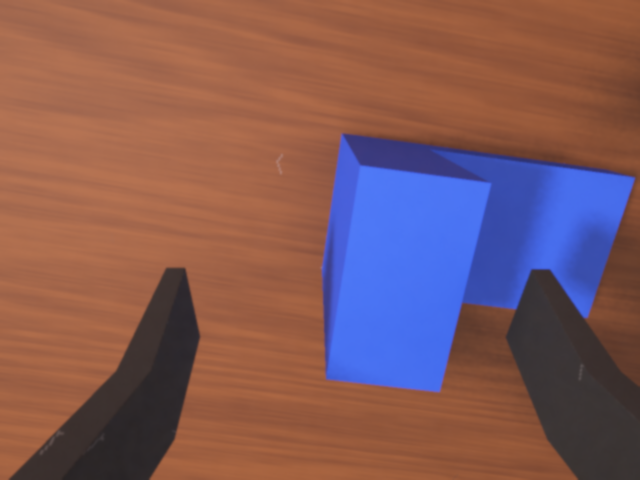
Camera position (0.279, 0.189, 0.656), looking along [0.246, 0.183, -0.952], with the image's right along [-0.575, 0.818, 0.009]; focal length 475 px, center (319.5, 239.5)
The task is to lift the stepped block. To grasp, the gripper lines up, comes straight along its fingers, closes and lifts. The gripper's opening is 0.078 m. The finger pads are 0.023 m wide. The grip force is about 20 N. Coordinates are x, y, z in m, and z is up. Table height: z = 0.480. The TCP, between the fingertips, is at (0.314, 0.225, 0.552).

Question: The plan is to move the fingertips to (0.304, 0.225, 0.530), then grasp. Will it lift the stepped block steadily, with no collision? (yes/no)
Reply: yes

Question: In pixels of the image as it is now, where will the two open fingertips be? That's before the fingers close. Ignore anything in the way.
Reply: (230, 242) and (509, 243)

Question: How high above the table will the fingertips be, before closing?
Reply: 0.050 m

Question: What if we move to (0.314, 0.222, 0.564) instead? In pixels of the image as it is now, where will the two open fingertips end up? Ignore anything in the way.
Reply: (166, 320) and (528, 321)

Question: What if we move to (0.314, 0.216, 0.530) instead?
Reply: (182, 251) and (459, 252)

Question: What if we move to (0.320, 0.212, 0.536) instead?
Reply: (153, 265) and (442, 266)

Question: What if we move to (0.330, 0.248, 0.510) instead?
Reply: (258, 319) and (486, 320)
